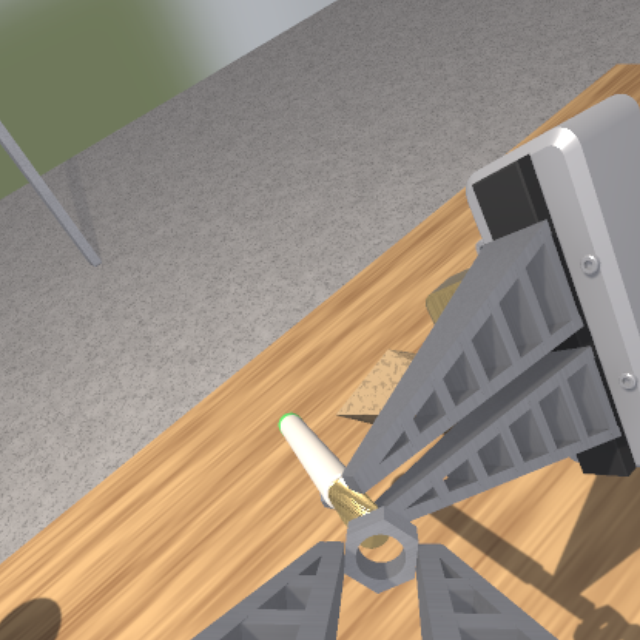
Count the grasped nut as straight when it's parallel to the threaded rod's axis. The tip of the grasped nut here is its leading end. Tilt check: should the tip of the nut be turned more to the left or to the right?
left

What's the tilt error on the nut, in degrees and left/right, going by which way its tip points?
17° right

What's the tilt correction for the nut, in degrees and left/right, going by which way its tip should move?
17° left
